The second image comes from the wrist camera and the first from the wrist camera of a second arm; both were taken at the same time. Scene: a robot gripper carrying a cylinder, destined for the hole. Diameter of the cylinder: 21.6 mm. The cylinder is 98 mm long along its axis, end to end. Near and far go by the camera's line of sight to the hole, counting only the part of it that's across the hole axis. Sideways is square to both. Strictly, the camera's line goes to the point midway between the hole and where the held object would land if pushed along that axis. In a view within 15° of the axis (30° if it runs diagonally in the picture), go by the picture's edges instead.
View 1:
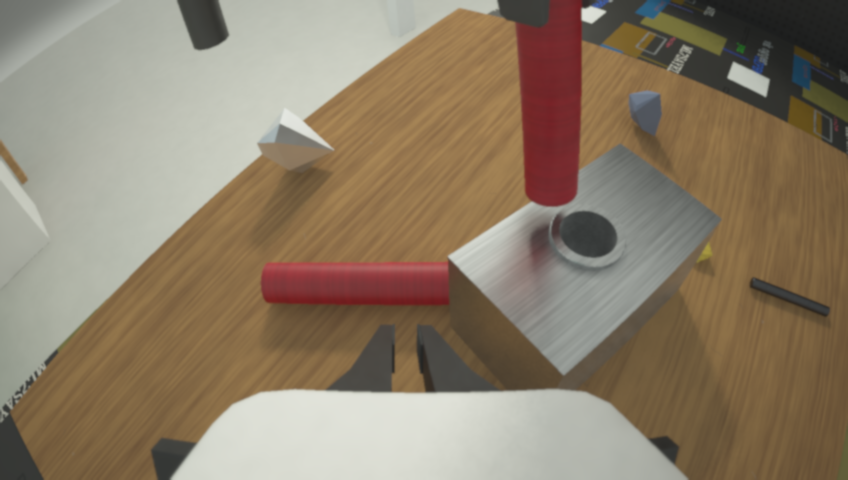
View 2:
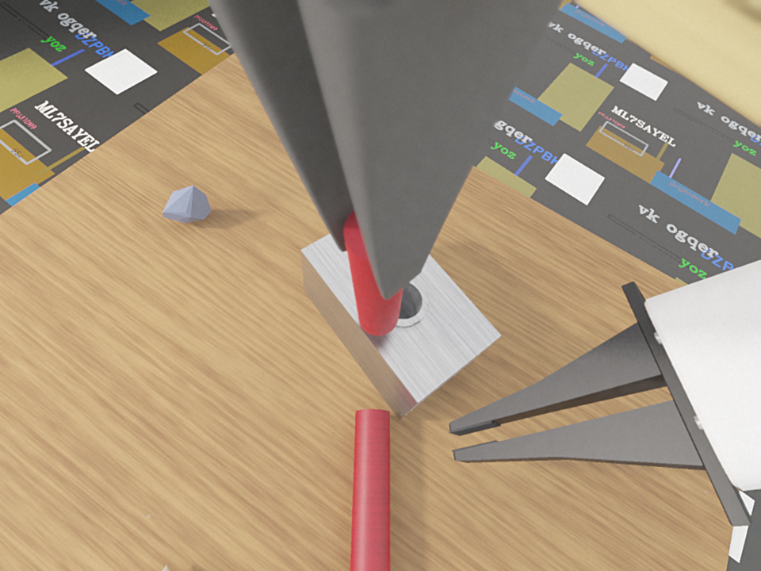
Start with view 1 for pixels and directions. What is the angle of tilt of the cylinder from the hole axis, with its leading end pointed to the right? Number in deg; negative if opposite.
8.1
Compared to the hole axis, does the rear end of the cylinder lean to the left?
Yes
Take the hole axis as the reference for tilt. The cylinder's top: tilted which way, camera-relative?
Away from the camera.
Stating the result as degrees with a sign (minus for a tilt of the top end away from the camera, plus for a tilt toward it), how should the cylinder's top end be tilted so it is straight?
+4.4°
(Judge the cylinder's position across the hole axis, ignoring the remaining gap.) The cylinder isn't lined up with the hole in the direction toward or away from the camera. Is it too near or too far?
Too far
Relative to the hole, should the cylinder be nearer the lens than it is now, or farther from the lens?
Nearer
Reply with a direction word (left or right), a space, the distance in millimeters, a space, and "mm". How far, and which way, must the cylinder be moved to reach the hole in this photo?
right 19.3 mm
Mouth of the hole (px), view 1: [588, 233]
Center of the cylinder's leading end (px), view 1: [551, 189]
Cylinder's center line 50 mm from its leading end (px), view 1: [550, 76]
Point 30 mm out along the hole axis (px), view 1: [605, 180]
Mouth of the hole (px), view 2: [401, 299]
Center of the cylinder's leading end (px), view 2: [378, 316]
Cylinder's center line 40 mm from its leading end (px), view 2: [378, 291]
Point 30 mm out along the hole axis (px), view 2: [411, 275]
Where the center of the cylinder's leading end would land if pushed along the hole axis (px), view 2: [376, 322]
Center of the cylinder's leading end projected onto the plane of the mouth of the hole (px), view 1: [547, 206]
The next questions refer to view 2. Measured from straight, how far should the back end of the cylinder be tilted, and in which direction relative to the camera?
8.0°, away from the camera
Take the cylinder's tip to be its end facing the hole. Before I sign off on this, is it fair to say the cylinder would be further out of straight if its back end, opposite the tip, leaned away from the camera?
No
